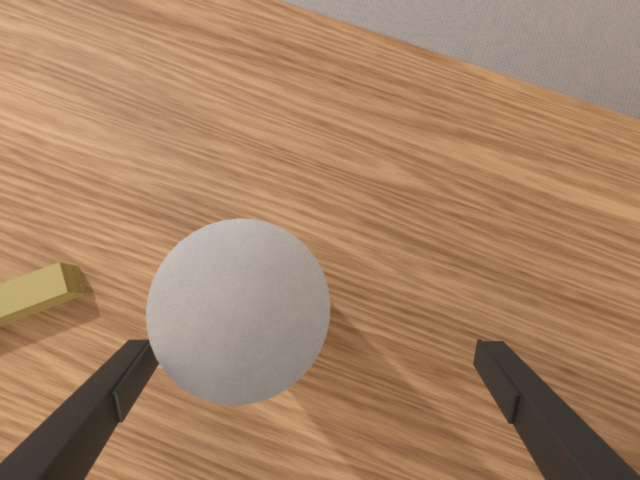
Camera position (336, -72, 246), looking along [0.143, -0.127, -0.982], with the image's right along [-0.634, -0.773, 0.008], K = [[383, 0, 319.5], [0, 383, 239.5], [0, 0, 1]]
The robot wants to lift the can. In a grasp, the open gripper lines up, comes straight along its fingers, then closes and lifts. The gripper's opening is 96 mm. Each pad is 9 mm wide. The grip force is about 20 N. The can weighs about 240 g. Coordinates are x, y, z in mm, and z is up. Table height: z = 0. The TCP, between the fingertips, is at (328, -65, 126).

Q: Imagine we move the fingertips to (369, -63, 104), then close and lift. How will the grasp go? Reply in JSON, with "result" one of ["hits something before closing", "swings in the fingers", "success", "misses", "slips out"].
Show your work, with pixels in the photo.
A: Open fingertips: (113, 260) and (370, 262)
Their height above the table: 104 mm
Way in: clear.
The fingers overlap it by 37 mm from their tips.
Width at the pads: 52 mm
Once gripped, the pads press on it about 5° from head-on.
Weight: about 240 g
Center of mass: (267, 310)
The pads can hold that.
Answer: {"result": "success"}
